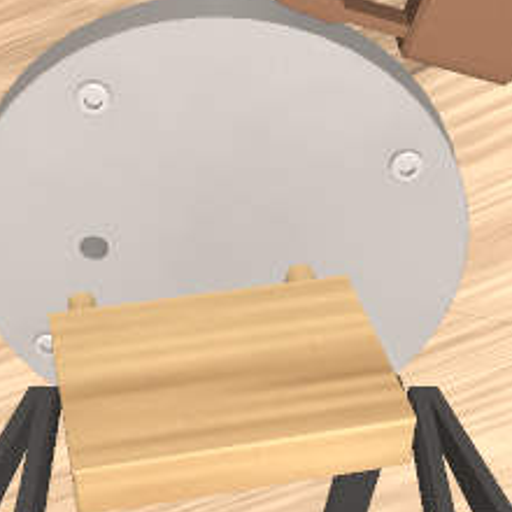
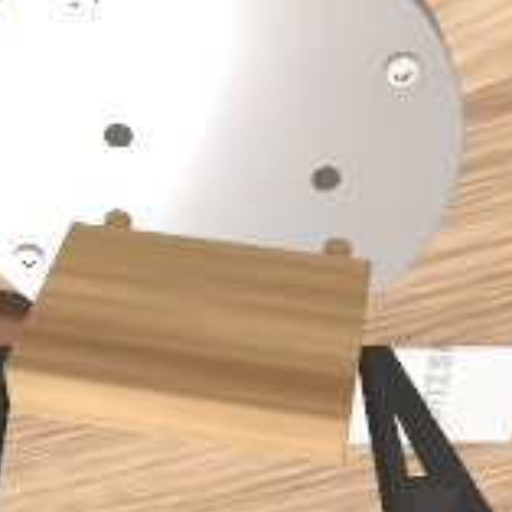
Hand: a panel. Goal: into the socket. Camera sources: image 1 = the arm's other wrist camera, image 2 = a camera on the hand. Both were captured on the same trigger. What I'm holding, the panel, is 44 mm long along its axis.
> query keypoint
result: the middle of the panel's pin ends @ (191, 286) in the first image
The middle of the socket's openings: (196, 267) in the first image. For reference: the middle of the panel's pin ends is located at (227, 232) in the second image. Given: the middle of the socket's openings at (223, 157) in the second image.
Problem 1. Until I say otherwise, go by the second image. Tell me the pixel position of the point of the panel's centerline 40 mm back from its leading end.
(178, 396)
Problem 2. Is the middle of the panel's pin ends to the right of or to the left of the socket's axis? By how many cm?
right, 0.01 cm
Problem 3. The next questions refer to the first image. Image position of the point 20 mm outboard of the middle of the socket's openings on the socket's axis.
(194, 337)
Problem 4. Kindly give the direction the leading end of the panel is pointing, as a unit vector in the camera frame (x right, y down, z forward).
[-0.21, -0.65, 0.73]
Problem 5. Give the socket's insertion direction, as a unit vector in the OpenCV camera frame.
[0.00, -0.67, 0.75]
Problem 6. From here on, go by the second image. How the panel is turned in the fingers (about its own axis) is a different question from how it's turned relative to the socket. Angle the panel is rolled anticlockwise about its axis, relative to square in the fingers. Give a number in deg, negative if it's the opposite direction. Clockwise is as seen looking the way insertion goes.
0.0
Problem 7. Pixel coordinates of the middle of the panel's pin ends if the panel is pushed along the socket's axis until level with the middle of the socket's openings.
(225, 186)
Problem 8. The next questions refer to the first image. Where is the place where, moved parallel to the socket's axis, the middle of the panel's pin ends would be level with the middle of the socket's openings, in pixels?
(192, 240)
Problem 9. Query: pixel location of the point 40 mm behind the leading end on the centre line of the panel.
(242, 448)
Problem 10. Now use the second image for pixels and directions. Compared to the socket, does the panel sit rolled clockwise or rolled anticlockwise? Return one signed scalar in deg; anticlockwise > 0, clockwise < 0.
13.7
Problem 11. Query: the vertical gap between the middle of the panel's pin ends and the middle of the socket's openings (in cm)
1.37 cm
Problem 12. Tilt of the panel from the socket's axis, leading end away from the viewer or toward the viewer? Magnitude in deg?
away, 0.8°
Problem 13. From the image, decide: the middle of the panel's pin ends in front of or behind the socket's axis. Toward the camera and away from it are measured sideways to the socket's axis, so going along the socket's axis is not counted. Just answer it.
behind
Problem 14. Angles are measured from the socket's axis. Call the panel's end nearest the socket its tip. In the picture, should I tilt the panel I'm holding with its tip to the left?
Yes
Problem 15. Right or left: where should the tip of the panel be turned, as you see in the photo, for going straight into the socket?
left
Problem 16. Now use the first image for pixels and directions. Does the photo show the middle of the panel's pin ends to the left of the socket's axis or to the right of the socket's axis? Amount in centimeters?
left, 0.07 cm
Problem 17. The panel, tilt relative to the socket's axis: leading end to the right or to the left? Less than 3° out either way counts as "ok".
left
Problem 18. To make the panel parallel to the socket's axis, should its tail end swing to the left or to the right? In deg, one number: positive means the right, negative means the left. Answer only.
-11.9
